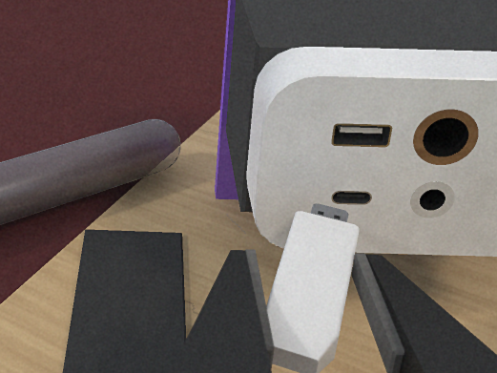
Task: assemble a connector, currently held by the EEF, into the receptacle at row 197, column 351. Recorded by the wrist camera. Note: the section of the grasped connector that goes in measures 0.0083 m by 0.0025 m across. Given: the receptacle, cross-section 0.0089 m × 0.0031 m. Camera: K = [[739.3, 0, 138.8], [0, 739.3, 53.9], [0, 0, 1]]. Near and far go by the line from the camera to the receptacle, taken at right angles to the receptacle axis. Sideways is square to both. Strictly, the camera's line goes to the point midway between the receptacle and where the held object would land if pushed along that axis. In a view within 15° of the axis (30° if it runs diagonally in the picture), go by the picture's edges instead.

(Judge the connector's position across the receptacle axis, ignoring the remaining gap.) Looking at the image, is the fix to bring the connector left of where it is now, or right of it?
The fix is to bring it right.
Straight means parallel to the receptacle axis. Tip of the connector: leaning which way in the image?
Right
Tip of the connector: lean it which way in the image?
Left
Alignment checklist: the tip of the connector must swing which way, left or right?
left
